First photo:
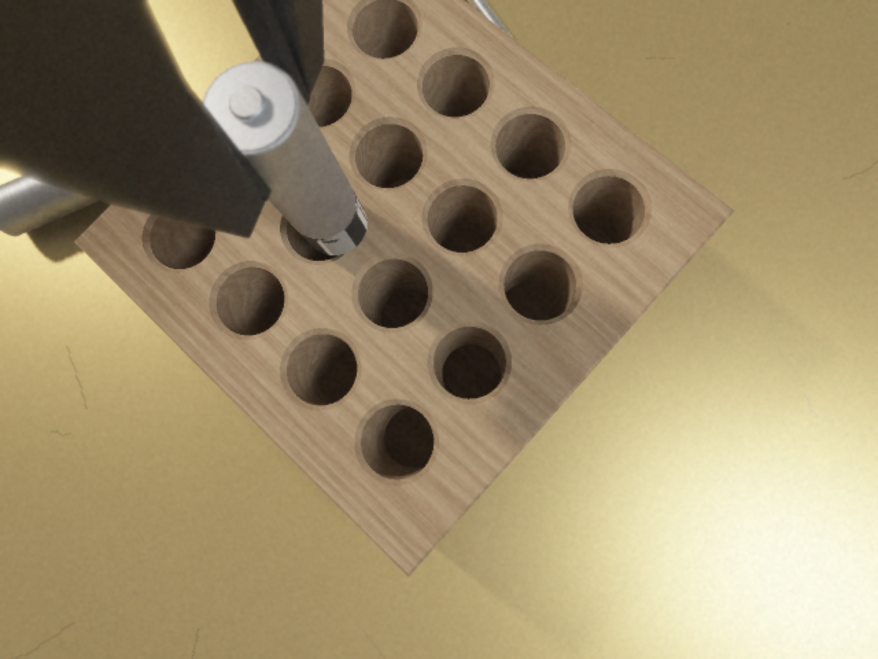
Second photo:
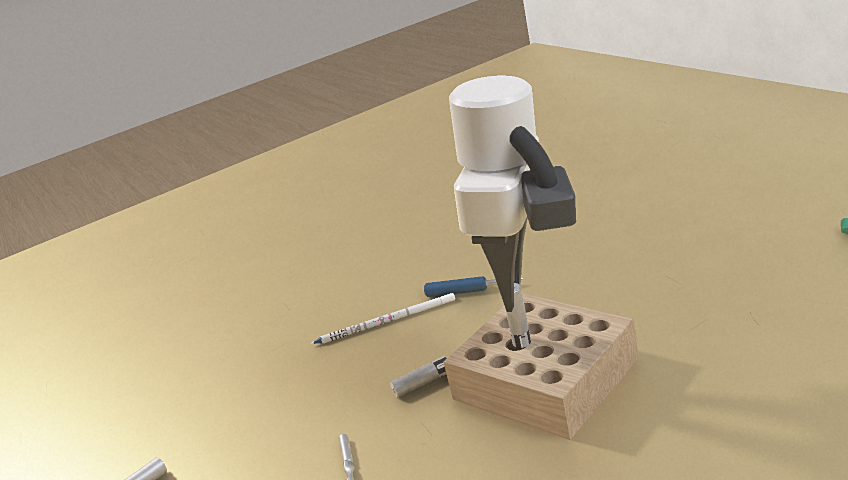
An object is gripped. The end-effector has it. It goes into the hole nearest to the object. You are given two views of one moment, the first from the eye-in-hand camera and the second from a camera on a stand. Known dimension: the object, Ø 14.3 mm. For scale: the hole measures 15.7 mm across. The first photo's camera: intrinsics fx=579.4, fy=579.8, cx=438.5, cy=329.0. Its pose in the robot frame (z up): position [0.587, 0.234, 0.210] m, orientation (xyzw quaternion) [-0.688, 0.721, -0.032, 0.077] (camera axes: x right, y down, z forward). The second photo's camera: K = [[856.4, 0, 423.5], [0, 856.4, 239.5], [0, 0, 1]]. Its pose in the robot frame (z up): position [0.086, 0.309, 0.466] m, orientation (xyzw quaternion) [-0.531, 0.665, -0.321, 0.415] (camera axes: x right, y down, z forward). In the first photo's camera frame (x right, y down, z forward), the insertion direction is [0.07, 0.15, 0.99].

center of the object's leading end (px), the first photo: (336, 224)
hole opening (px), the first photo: (319, 226)
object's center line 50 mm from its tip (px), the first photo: (249, 106)
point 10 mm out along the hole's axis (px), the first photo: (306, 210)
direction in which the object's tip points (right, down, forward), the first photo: [0.07, 0.15, 0.99]
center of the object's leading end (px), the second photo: (521, 342)
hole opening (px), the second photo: (516, 343)
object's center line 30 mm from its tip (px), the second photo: (515, 310)
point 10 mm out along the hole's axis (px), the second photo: (514, 333)
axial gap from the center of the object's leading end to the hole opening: 0.2 mm
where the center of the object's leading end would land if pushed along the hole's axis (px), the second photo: (521, 342)
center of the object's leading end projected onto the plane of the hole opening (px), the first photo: (336, 225)
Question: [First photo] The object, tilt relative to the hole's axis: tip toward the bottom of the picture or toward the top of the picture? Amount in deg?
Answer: 0 deg
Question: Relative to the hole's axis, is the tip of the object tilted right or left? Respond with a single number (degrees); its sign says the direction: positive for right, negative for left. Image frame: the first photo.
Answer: 0
